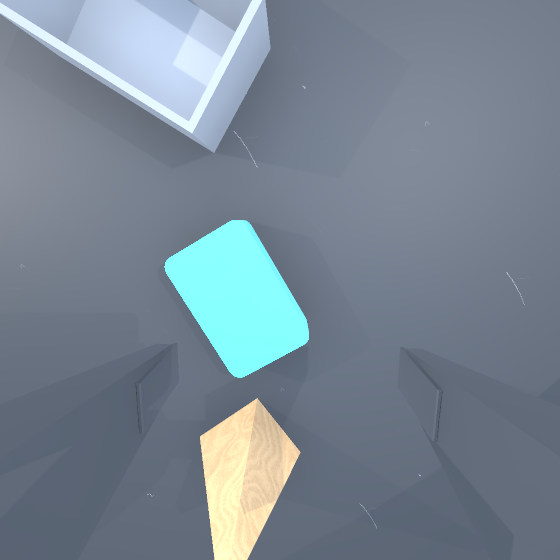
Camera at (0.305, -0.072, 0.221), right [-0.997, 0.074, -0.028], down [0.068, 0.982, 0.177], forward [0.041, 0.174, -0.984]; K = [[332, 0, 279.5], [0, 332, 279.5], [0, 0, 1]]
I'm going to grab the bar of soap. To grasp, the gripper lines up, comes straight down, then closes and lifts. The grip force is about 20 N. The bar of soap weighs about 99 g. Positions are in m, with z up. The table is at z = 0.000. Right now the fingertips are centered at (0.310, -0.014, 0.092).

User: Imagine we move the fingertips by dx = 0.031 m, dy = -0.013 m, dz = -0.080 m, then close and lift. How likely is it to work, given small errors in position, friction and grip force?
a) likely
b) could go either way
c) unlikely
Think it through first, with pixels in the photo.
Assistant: Open fingertips: (169, 295) and (309, 297)
Their height above the table: 0.012 m
Way in: clear.
The fingers overlap it by 0.014 m from their tips.
Width at the pads: 0.074 m
Once gripped, the pads press on it about 20° from head-on.
Weight: about 99 g
Center of mass: (240, 297), 0.001 m horizontally from the middle of where it's gripped
The pads can hold that.
Answer: a

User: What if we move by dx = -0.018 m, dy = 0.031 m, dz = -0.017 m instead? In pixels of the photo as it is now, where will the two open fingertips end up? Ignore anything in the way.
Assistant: (234, 406) and (424, 410)

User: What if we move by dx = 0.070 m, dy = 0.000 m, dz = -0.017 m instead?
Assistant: (45, 355) and (235, 359)
